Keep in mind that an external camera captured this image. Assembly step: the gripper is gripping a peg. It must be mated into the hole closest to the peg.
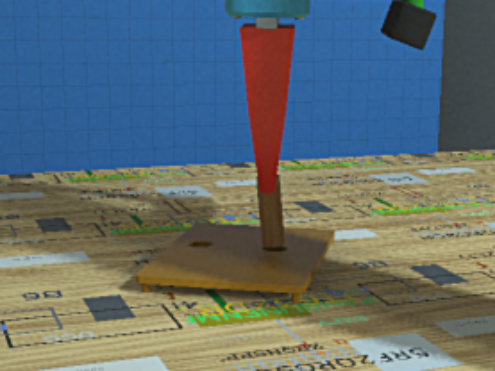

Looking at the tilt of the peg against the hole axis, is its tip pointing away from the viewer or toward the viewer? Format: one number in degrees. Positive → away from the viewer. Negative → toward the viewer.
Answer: 2.8
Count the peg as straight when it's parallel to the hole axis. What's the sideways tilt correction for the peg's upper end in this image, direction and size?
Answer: Right, 5.0°
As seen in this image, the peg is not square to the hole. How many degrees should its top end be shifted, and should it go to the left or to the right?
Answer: 5.0 degrees, to the right
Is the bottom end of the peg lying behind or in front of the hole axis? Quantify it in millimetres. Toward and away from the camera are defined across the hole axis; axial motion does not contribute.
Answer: Hard to tell from this view: somewhere between 9.0 mm in front and 10.0 mm behind. I'd look again from closer, or from another side.
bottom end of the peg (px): [273, 243]
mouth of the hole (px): [275, 248]
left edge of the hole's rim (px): [263, 248]
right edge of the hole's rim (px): [287, 248]
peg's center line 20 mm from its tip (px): [270, 213]
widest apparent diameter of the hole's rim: 24 px
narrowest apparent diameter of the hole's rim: 6 px
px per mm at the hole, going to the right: 1.6
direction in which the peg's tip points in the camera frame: [0.07, 0.96, 0.29]
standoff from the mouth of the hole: 3.5 mm
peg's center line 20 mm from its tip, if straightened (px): [273, 212]
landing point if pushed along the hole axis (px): [273, 248]
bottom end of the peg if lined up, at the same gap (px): [275, 243]
